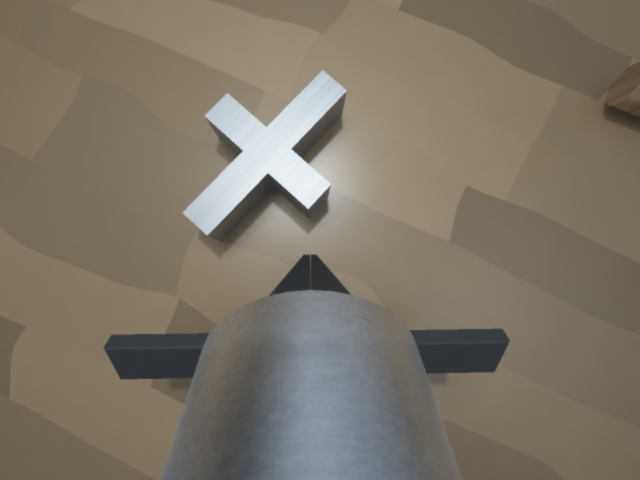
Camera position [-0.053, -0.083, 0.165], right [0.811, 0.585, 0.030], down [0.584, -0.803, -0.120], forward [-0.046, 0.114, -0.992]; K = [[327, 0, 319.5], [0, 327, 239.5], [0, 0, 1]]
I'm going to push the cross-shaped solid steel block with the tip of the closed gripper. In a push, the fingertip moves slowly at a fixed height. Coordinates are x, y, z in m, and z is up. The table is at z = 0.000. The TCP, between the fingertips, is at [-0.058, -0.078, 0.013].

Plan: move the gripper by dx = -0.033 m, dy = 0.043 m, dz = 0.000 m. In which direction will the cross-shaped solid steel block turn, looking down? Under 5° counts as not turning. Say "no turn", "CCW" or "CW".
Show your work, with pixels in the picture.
The push goes from [310, 263] to [307, 152].
In the picture, it goes mostly up.
The center of mass is at [270, 159].
The push's line passes right of the center of mass.
Pushing up, right of the center of mass, turns it counterclockwise.
Answer: CCW
